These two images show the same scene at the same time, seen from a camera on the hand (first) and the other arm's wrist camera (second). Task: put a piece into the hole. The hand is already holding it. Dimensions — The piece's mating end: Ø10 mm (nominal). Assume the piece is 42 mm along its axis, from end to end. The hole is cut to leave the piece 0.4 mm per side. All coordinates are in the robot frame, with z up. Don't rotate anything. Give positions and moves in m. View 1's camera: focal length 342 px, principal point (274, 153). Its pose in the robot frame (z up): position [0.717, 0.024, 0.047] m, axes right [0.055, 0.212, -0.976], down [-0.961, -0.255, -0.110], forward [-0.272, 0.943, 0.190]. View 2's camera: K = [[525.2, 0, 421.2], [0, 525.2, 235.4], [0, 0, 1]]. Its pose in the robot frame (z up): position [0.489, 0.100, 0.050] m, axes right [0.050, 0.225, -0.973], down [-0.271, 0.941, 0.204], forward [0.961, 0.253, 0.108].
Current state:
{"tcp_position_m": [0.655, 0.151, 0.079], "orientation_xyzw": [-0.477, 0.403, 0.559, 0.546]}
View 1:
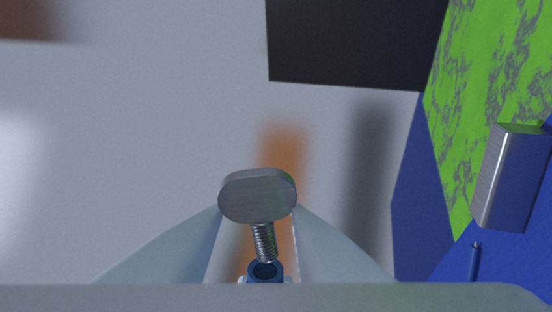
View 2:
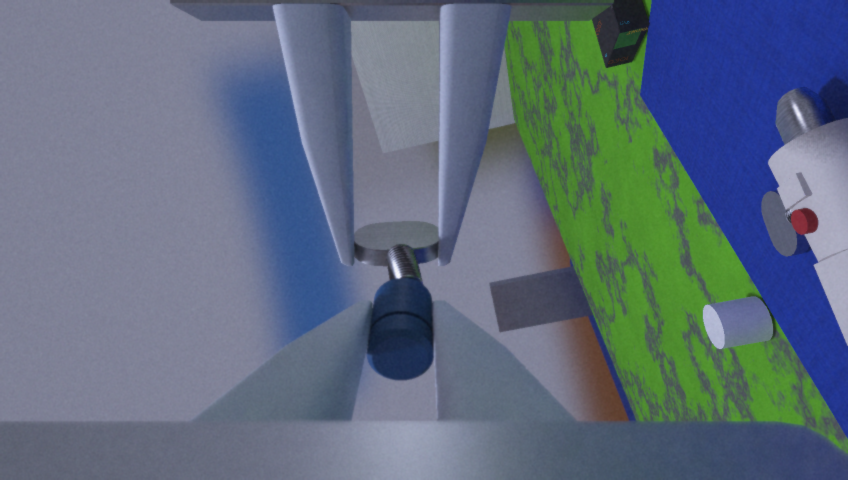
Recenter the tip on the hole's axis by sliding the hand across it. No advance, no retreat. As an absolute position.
[0.655, 0.150, 0.080]

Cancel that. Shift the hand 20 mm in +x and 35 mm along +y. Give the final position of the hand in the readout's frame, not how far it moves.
[0.675, 0.186, 0.079]
